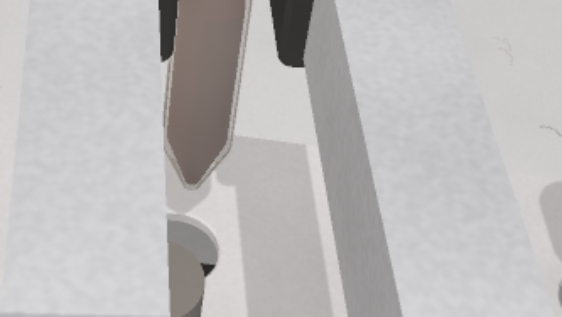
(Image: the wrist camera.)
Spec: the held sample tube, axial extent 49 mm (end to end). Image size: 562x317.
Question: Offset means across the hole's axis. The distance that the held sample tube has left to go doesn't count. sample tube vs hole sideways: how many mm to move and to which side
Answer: 1.5 mm, left
